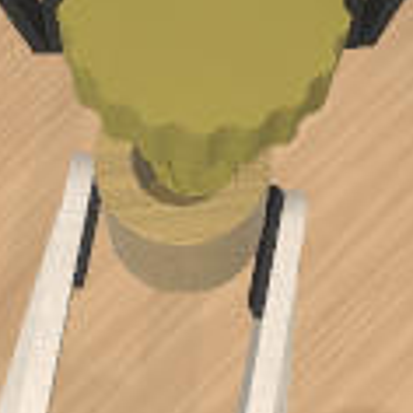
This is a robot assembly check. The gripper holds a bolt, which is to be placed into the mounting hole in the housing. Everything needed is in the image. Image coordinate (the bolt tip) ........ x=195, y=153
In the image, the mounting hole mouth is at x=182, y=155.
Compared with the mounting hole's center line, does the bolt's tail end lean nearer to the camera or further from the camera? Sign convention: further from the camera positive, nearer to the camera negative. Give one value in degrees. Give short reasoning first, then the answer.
If it were straight, the bolt would be seen about 18° from end-on
It's seen about 19° from end-on
Its tail end leans 19 - 18 = 1° further from the camera, so its tip points nearer to the camera
=> +1
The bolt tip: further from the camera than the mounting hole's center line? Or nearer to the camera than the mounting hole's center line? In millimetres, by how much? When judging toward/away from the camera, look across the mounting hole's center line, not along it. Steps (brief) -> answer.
Tip at x=195, y=153, mounting hole at x=182, y=155
Gap along the axis ≈ 1.7 mm
Pushed straight in, it lands at x=195, y=157
Its miss has a component of 2.7 px nearer to the camera
Scale that way ≈ 7.44 px/mm
Offset = 2.7 / 7.44 = 0.4 mm
=> nearer, 0.4 mm
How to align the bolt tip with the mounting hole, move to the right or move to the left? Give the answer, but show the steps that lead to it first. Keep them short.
Tip at x=195, y=153, mounting hole at x=182, y=155
Gap along the axis ≈ 1.7 mm
Pushed straight in, it lands at x=195, y=157
Its miss has a component of 12.2 px to the right
Scale that way ≈ 7.77 px/mm
Offset = 12.2 / 7.77 = 1.6 mm
=> left
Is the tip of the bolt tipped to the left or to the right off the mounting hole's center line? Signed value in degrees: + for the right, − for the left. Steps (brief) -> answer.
Tip at x=195, y=153
30 mm back along its center line: x=201, y=65
If it were straight, that would be at x=191, y=68
The difference has a component of 9.6 px to the right
At about 9.19 px/mm, that's 9.6 / 9.19 = 1.0 mm
Its tail end leans asin(1.0 / 30) = 2° that way, so its tip points to the left
=> -2
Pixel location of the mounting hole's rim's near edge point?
x=185, y=206
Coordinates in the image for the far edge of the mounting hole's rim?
x=180, y=107
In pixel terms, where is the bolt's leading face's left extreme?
x=150, y=156
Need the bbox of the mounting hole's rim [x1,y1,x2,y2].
[131, 107, 234, 206]
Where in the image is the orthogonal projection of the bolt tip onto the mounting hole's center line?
x=182, y=151
